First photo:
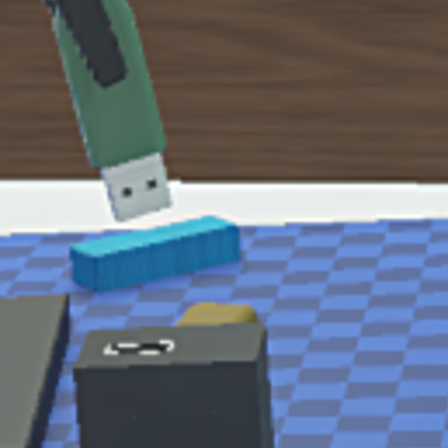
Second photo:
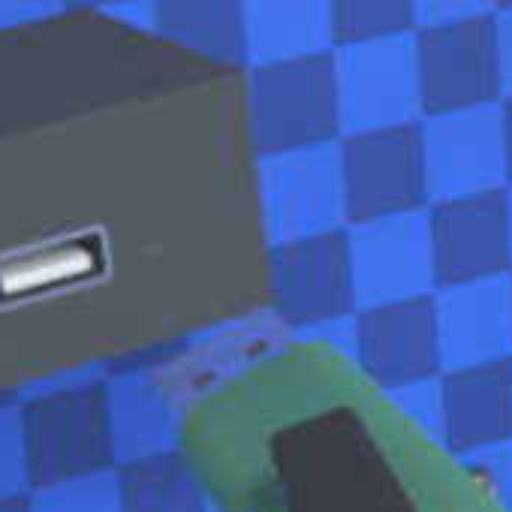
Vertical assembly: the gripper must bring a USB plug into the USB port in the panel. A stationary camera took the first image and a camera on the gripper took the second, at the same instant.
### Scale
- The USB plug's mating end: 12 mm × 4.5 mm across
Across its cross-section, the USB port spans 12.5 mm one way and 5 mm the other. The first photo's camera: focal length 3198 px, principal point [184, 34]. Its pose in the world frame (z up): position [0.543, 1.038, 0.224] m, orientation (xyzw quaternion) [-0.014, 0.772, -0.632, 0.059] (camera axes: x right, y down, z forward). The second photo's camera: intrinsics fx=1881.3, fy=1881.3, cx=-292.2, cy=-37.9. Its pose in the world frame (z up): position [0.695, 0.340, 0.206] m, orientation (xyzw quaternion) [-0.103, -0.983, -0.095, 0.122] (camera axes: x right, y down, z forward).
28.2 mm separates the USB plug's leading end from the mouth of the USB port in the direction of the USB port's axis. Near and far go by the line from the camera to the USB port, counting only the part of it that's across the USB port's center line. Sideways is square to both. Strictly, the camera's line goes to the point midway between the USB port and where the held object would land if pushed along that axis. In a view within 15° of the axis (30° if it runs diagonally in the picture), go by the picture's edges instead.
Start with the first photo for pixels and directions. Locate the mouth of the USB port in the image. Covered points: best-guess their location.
[139, 348]
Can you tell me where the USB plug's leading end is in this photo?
[144, 213]
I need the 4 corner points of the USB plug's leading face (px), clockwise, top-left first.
[113, 220], [169, 202], [174, 206], [118, 224]
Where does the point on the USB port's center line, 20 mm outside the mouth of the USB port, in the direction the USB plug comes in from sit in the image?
[131, 253]
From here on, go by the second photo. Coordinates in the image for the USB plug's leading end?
[218, 358]
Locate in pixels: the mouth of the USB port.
[49, 268]
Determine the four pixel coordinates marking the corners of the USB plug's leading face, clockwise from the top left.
[148, 372], [266, 303], [288, 344], [171, 412]
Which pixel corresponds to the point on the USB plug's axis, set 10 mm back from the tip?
[260, 407]
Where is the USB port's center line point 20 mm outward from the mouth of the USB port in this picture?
[142, 336]
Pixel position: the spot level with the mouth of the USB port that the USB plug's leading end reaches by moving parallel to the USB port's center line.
[76, 259]
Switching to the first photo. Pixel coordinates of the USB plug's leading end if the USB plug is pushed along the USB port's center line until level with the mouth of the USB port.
[154, 347]
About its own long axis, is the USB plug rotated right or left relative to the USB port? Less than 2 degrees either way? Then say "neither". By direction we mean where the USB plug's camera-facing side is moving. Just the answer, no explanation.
right
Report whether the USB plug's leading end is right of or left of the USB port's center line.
right
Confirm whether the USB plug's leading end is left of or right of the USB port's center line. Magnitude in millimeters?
right, 3 mm
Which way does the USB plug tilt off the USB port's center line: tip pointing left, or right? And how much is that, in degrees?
right, 10.1 degrees
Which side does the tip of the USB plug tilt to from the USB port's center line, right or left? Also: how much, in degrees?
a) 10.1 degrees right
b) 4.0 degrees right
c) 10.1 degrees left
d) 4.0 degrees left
a
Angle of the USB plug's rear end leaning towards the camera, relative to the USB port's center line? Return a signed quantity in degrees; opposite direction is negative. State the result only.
-1.2
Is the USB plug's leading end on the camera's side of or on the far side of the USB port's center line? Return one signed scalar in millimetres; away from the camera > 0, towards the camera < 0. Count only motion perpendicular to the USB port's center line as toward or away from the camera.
0
